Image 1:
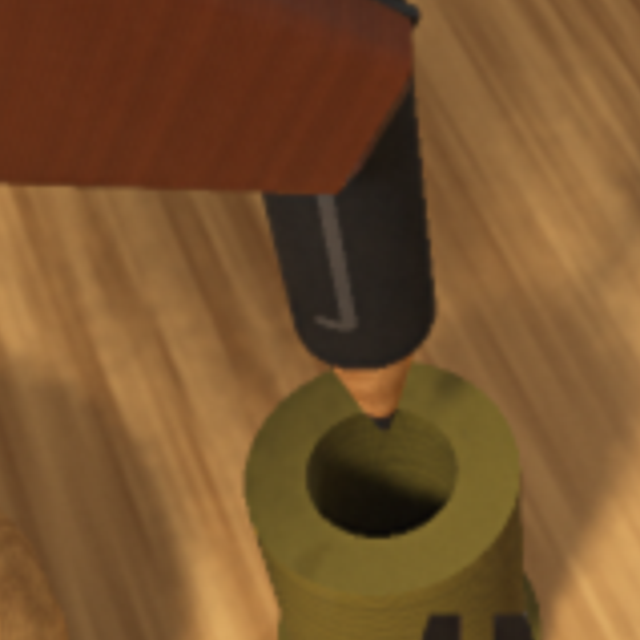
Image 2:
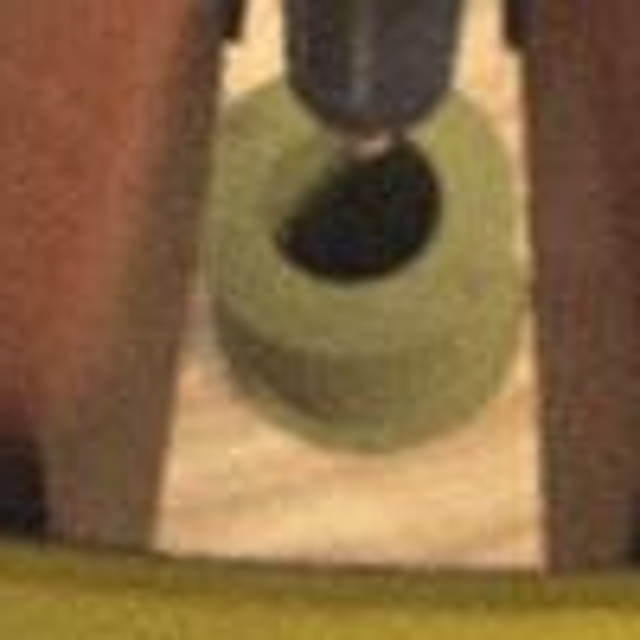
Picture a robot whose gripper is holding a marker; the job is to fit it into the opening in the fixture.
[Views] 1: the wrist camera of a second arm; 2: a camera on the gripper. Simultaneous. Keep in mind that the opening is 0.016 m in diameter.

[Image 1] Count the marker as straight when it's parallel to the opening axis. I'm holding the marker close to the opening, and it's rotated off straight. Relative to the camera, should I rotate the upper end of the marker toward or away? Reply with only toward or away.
away
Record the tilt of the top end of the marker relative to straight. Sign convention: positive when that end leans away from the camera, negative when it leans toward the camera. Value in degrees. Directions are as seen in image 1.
-3°
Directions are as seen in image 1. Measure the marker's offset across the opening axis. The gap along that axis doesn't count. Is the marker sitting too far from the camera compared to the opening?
No
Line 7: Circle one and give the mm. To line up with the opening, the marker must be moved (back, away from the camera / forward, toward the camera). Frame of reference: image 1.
Back, away from the camera, 1.8 mm
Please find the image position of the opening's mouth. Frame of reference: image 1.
(381, 472)
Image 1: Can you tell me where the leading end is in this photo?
(384, 426)
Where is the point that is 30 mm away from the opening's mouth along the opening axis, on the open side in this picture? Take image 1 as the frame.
(348, 284)
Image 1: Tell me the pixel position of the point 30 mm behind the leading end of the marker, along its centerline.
(350, 232)
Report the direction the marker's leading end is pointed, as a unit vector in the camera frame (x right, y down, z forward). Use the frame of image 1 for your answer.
[0.04, 0.43, 0.90]
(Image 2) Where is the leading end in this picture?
(365, 149)
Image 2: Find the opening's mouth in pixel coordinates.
(352, 202)
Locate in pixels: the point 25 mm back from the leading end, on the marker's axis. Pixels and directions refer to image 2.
(371, 30)
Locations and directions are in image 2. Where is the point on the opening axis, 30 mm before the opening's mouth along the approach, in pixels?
(330, 76)
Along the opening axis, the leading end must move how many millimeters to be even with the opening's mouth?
10.6 mm
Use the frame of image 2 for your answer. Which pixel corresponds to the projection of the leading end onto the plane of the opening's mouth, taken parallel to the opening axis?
(371, 189)
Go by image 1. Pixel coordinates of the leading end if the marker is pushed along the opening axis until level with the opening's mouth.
(394, 484)
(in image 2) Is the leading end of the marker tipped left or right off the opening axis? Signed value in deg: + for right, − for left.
-3
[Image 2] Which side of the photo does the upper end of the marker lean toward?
The right.
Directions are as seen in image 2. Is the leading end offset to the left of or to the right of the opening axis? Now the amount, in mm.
Right, 1.8 mm
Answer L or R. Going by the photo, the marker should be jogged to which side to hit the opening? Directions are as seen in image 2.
L
